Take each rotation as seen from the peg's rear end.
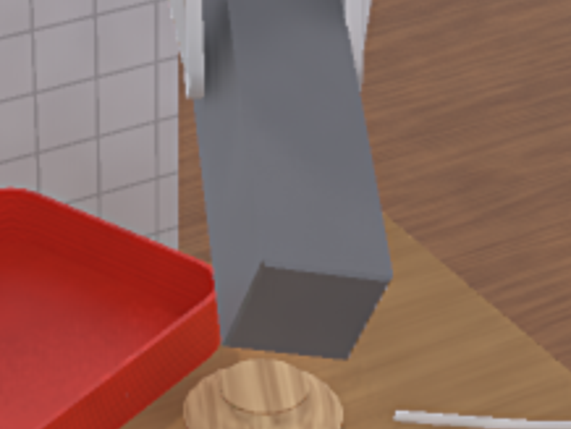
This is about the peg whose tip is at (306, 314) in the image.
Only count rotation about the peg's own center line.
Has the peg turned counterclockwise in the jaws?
Yes
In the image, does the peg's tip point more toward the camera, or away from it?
Toward
